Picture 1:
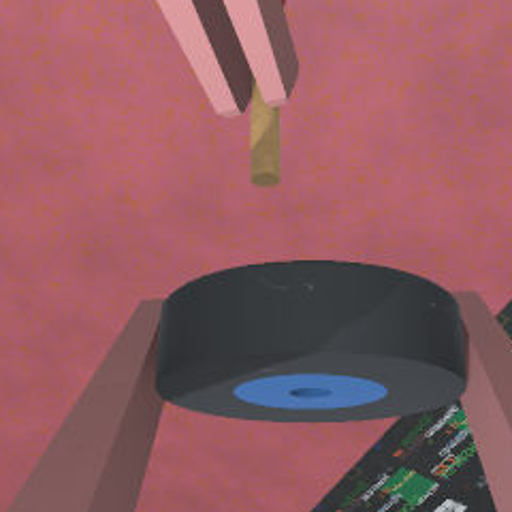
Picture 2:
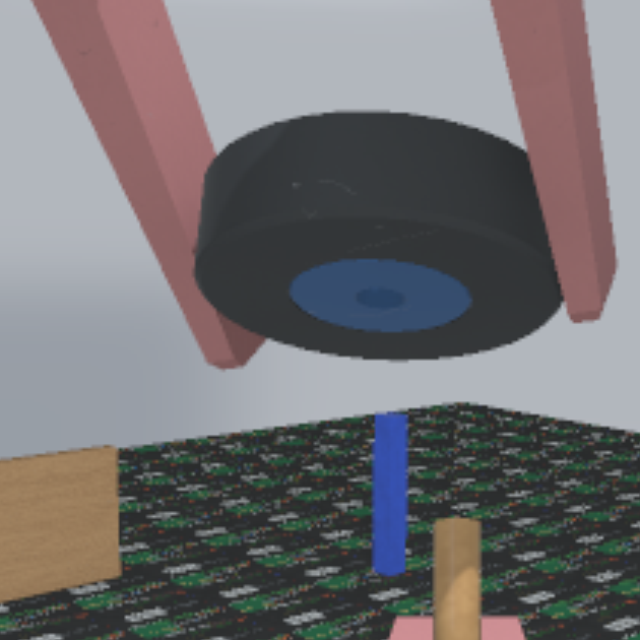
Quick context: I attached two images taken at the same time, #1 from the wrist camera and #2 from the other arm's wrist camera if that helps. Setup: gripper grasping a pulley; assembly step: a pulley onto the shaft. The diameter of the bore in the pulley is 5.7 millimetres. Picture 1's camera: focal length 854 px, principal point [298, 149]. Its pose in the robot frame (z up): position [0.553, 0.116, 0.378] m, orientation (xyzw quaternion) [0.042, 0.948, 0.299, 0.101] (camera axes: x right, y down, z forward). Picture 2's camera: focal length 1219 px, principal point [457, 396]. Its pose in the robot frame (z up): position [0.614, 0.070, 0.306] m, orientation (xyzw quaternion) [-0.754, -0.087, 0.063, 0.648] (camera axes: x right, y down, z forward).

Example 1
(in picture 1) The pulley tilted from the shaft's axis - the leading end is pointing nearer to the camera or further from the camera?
Nearer
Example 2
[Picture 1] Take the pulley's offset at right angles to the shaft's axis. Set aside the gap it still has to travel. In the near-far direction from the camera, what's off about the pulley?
It's too near the camera.
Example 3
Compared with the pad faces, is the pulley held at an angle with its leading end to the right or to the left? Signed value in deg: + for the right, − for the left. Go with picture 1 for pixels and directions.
1.2
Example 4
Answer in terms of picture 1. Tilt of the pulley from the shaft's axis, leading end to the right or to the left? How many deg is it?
Right, 1.1 degrees
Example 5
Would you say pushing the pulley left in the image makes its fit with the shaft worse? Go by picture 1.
No
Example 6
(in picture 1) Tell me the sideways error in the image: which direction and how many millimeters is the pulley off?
Right, 6.3 mm
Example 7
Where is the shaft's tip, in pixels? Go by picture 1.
[265, 179]
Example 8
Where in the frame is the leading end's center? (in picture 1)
[310, 311]
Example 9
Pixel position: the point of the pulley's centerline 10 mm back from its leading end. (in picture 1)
[310, 384]
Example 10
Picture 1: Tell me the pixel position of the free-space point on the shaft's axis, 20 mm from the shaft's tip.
[265, 299]
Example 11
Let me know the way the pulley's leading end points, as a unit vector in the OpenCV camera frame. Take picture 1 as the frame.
[0.00, -0.88, 0.48]
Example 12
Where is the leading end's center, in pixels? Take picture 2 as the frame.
[380, 298]
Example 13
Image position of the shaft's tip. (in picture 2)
[457, 522]
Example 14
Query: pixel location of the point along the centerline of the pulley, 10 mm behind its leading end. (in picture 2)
[384, 217]
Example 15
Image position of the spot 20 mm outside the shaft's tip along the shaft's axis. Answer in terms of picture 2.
[457, 347]
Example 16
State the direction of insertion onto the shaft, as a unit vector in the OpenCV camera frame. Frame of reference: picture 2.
[0.00, 0.95, -0.30]
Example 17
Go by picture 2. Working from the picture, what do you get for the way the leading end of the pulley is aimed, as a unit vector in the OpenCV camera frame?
[-0.03, 0.95, -0.32]
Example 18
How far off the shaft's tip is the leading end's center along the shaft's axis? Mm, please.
24.3 mm
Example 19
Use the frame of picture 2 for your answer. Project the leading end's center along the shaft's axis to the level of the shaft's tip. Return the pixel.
[376, 515]
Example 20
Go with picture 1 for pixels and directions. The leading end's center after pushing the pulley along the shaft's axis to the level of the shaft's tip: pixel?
[305, 158]
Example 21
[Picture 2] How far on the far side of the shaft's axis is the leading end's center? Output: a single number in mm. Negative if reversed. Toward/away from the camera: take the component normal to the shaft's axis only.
-3.6
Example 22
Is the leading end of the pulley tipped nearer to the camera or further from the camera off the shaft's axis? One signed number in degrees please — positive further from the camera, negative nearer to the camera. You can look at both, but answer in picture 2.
-1.1
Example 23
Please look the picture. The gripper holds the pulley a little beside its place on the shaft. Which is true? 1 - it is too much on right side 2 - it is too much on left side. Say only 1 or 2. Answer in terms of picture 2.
2
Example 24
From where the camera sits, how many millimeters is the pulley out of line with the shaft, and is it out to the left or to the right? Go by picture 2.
8.6 mm, to the left
